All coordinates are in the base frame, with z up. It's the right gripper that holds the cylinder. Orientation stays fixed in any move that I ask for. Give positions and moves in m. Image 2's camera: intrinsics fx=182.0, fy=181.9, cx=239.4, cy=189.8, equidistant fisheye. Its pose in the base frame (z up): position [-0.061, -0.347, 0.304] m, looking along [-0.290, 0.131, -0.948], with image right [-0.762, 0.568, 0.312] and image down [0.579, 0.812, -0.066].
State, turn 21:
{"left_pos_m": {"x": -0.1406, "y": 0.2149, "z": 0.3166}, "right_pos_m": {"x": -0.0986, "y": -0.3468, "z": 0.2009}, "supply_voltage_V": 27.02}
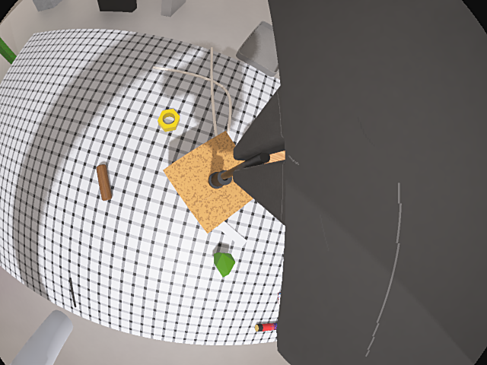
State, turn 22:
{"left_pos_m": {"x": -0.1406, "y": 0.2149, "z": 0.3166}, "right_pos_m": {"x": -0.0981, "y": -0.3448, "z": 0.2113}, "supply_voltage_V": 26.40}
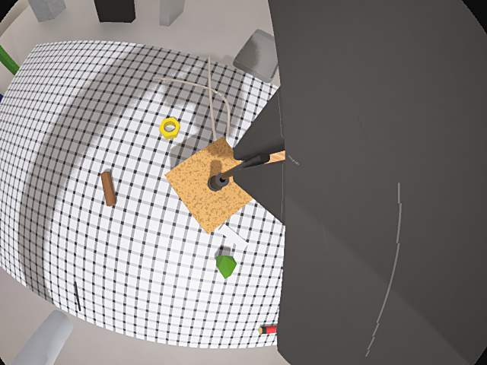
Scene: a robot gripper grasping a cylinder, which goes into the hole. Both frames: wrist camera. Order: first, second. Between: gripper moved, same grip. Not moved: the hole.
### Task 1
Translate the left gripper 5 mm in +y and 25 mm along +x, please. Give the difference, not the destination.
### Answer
{"x": 0.0250, "y": 0.0050, "z": 0.0000}
